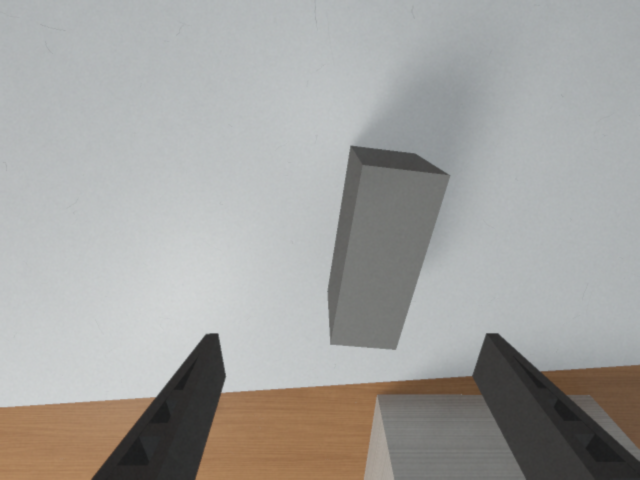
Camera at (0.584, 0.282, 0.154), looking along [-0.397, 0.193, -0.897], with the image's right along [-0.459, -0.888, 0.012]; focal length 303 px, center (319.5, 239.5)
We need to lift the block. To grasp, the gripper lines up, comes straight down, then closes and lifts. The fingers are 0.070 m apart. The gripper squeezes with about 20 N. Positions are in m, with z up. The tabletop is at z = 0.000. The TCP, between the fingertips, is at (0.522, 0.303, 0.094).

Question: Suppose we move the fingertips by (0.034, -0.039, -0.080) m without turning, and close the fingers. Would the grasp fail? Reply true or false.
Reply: true

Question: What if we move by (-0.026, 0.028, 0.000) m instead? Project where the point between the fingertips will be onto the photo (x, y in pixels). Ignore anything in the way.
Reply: (307, 436)

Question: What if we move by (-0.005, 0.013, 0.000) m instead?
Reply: (318, 382)

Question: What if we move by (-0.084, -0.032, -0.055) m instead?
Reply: (462, 355)

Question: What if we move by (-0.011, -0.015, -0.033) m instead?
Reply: (390, 290)

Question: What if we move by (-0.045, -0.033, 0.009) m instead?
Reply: (527, 441)

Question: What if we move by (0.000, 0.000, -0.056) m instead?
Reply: (338, 255)
